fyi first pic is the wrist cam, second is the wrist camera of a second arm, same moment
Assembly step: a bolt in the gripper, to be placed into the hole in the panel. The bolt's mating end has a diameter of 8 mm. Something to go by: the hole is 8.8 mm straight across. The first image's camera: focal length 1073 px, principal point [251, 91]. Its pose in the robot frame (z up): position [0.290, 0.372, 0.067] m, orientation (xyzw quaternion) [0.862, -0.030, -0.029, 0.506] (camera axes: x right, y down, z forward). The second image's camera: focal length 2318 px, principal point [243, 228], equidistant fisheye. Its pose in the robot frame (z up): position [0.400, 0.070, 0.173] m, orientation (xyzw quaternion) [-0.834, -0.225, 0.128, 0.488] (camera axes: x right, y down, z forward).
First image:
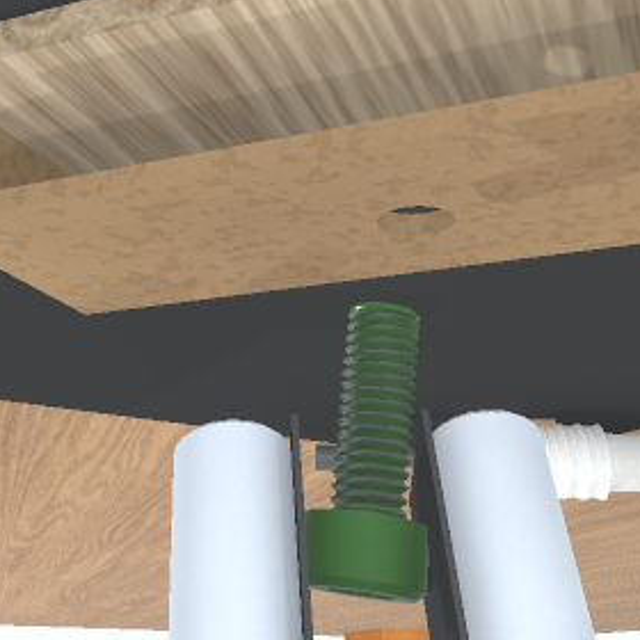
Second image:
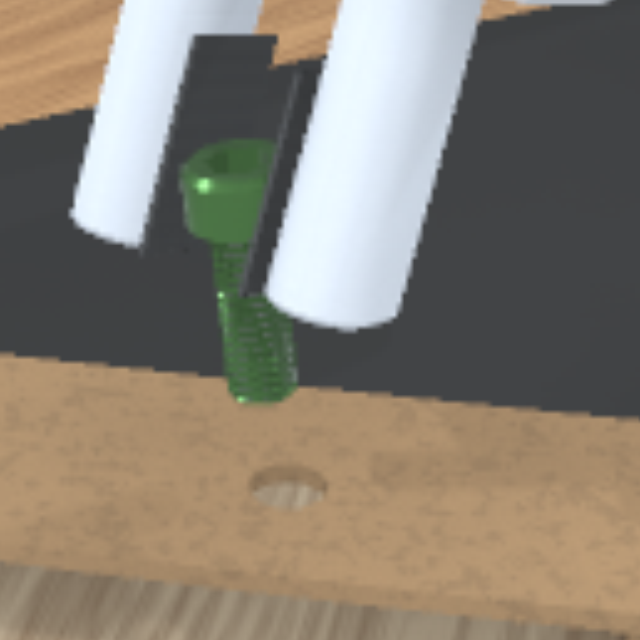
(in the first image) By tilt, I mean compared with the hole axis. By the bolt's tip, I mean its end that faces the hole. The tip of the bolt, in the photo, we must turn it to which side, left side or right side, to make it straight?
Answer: left

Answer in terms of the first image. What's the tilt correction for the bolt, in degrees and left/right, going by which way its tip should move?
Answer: 7° left

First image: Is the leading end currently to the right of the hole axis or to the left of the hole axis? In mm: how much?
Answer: 4.0 mm left

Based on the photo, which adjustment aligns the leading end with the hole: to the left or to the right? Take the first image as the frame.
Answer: right
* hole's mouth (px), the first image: [415, 221]
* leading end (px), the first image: [384, 312]
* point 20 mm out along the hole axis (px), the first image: [426, 398]
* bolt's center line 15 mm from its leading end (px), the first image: [372, 454]
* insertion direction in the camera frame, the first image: [0.02, -0.87, 0.49]
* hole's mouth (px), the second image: [288, 485]
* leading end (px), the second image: [263, 388]
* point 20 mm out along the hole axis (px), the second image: [291, 335]
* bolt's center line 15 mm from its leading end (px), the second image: [249, 269]
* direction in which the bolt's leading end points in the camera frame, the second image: [0.10, 0.89, 0.44]
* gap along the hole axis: 11.1 mm
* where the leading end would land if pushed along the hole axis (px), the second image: [262, 469]
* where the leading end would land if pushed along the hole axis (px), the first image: [380, 217]

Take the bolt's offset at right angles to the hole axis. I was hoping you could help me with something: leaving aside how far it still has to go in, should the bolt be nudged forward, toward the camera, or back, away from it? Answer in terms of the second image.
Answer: forward

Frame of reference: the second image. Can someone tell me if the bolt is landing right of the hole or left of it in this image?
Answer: It's landing left of it.

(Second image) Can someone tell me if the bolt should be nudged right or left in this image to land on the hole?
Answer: It should be nudged right.
